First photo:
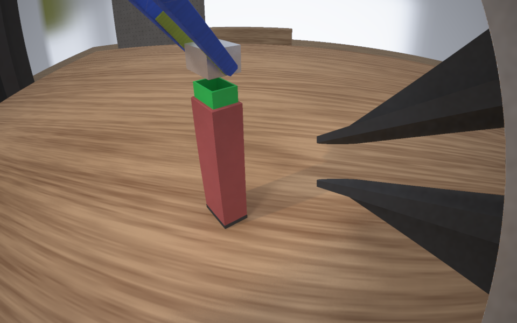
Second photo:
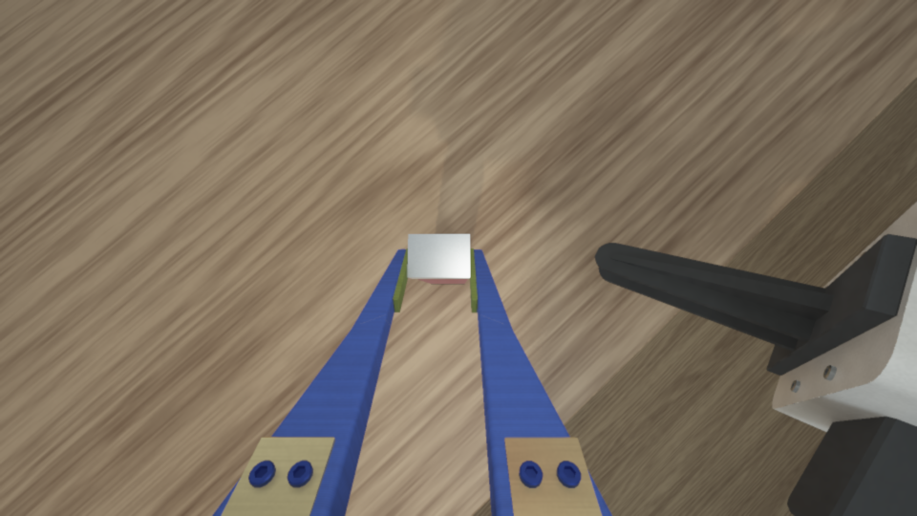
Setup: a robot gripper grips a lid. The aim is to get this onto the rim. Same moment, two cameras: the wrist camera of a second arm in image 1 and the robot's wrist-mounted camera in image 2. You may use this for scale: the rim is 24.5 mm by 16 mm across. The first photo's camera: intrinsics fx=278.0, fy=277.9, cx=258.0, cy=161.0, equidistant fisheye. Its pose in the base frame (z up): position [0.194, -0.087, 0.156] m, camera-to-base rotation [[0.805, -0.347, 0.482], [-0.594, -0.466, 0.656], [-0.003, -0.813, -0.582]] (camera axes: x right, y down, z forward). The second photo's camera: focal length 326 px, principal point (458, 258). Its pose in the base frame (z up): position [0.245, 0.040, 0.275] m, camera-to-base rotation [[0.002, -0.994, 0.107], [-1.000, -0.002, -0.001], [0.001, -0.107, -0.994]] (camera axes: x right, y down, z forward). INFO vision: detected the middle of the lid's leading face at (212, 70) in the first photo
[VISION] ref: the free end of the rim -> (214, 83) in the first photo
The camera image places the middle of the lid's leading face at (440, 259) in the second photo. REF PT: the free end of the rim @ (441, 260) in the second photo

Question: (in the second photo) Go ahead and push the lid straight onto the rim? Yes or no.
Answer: Yes. It's lined up and straight, so push it straight on.
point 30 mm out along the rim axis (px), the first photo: (210, 31)
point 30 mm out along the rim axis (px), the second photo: (438, 253)
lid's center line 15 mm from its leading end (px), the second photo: (438, 255)
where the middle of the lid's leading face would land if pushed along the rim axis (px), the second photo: (441, 260)
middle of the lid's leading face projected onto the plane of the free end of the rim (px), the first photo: (213, 83)
